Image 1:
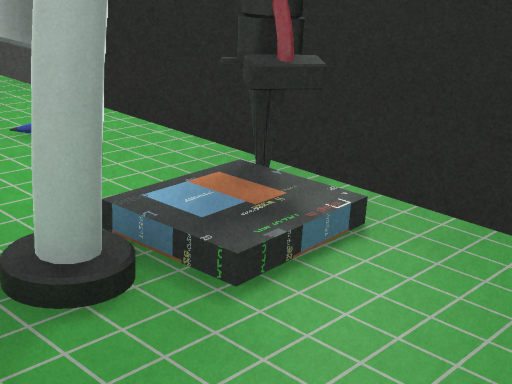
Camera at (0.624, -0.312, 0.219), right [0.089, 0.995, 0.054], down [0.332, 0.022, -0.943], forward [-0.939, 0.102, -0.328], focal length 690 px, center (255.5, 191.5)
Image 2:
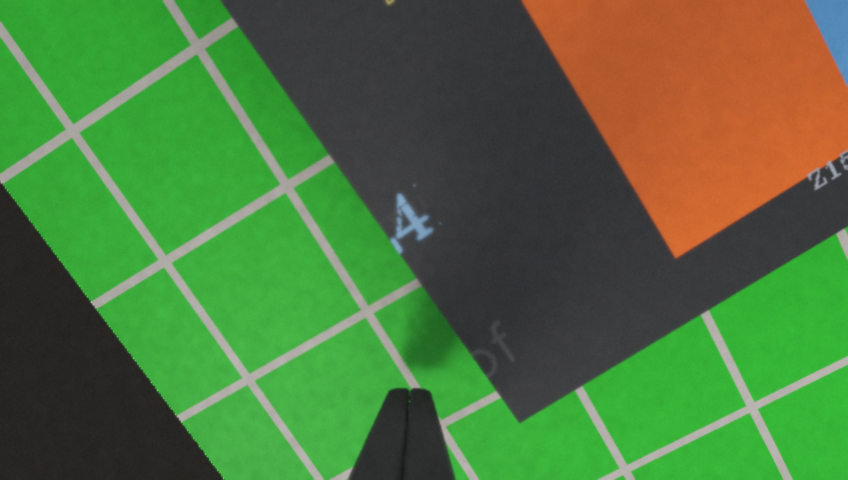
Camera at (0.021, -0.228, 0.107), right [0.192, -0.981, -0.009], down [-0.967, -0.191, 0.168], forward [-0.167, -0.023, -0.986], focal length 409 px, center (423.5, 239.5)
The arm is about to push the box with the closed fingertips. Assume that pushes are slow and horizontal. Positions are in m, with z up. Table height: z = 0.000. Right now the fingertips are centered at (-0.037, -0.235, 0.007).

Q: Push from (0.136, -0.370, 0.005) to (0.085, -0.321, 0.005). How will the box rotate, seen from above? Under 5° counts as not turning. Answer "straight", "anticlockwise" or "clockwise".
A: clockwise
